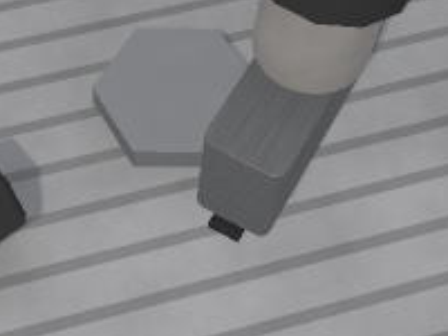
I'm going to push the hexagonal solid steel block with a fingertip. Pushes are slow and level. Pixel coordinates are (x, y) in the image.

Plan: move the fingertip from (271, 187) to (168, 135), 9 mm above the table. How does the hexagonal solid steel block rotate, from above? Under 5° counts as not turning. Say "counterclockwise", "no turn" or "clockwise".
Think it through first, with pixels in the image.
In the image, it goes mostly left.
The center of mass is at (176, 96).
The push's line passes below the center of mass.
Pushing left, below the center of mass, turns it clockwise.
Answer: clockwise
